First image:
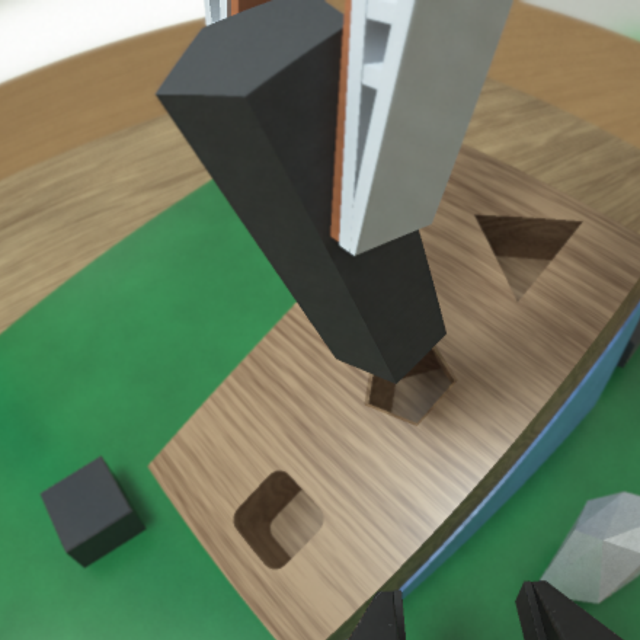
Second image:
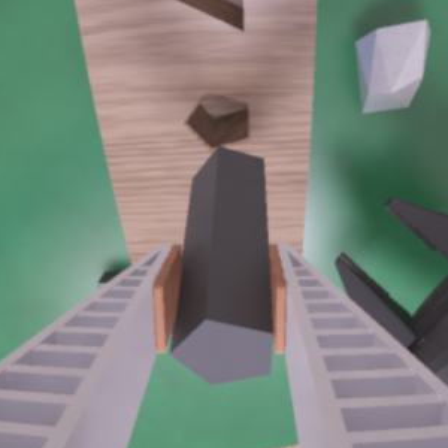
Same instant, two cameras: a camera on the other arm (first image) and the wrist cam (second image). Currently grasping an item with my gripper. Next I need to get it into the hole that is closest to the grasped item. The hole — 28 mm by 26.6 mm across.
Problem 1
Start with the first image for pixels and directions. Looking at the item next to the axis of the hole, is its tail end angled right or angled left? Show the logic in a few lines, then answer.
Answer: Leading end at (388, 330)
50 mm back along its center line: (321, 186)
If it were straight, that would be at (305, 201)
The difference has a component of 15.6 px right
At about 5.78 px/mm, that's 15.6 / 5.78 = 2.7 mm
Its tail end leans asin(2.7 / 50) = 3° that way, so its leading end points left
Answer: Right
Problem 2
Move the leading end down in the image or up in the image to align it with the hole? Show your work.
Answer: Leading end at (388, 330), hole at (407, 378)
Gap along the axis ≈ 39.6 mm
Pushed straight in, it lands at (422, 386)
Its miss has a component of 9.9 px down in the image
Scale that way ≈ 3.02 px/mm
Offset = 9.9 / 3.02 = 3.3 mm
Answer: Up
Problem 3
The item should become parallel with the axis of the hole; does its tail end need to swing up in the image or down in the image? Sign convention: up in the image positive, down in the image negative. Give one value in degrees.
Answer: -3
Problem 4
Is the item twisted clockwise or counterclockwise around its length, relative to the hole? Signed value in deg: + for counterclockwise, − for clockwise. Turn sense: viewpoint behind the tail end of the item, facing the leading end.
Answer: -2
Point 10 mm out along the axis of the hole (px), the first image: (399, 366)
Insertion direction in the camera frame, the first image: [0.35, 0.40, 0.85]
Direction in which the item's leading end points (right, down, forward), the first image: [0.29, 0.45, 0.84]
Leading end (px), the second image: (231, 178)
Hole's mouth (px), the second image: (220, 122)
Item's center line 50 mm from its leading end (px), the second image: (228, 274)
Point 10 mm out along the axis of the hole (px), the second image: (219, 135)
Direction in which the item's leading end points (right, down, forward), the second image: [0.00, -0.64, 0.77]
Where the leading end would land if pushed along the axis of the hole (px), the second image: (233, 120)
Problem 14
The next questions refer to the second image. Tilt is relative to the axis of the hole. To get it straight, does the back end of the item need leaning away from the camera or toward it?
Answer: Away from the camera
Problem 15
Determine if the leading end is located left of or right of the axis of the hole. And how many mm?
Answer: Right, 5.4 mm
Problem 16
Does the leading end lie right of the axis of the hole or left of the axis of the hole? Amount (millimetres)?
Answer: Right, 5.4 mm
